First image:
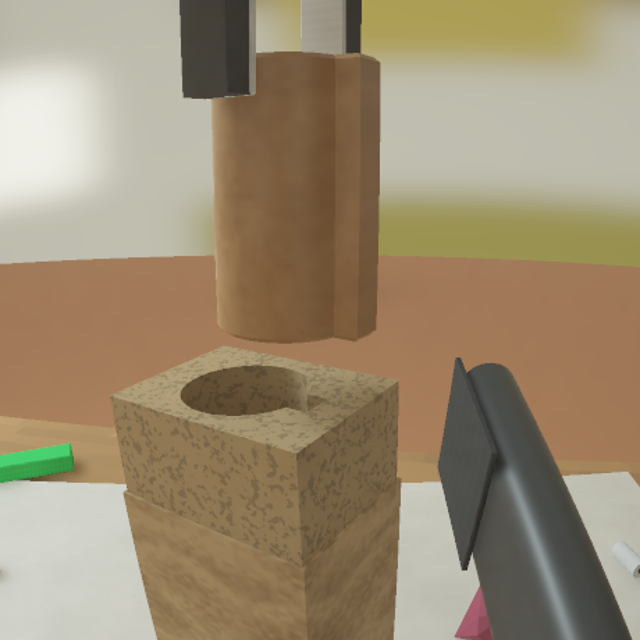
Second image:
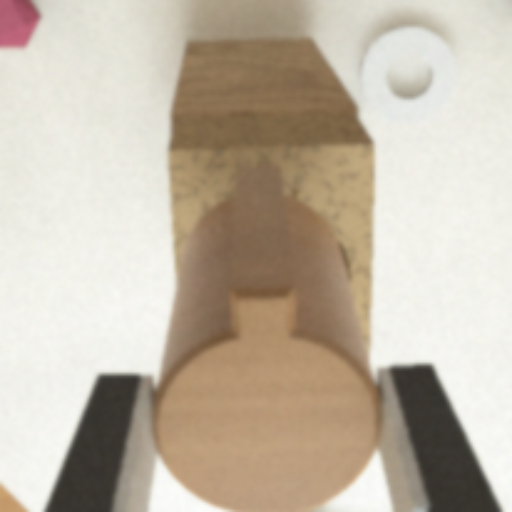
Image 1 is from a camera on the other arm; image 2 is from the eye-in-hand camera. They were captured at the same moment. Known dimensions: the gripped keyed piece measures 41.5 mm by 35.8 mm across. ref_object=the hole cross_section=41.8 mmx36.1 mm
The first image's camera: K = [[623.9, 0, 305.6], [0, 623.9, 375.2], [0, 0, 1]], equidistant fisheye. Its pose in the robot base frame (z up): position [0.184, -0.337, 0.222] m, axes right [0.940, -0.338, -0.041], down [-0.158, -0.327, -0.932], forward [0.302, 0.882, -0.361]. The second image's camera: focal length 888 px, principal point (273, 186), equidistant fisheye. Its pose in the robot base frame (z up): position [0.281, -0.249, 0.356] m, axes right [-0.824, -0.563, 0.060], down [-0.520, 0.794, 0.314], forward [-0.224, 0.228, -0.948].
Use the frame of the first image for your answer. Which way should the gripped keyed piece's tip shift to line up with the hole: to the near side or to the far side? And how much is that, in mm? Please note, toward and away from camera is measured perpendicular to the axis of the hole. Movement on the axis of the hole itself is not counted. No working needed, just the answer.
far side, 3.9 mm
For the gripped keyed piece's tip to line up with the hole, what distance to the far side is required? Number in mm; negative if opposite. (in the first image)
+3.9
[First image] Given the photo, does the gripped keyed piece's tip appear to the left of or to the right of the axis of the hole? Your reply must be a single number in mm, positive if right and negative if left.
+12.3
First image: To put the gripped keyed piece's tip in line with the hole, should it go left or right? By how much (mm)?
left, 12.3 mm
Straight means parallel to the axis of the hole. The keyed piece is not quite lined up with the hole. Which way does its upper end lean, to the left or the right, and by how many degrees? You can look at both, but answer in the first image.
To the right, 2°
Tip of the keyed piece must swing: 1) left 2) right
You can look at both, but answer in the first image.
2
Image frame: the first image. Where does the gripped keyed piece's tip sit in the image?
(287, 324)
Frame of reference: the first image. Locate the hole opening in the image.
(245, 388)
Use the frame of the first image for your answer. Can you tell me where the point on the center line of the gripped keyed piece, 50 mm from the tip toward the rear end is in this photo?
(285, 128)
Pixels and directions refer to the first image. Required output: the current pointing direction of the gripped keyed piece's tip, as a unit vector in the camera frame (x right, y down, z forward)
[0.00, 0.94, 0.35]
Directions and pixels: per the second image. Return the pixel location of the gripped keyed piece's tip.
(261, 267)
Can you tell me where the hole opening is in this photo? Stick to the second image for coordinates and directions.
(278, 280)
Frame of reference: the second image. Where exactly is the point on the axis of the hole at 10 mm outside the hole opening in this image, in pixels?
(281, 298)
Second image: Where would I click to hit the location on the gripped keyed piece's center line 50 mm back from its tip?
(265, 378)
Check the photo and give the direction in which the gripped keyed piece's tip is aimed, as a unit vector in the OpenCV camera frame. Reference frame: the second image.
[-0.02, -0.29, 0.96]
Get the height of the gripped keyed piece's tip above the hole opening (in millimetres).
18.6 mm
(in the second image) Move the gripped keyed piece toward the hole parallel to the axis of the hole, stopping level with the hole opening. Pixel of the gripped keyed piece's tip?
(258, 236)
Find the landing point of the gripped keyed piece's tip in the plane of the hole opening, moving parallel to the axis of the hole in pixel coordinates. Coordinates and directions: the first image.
(290, 390)
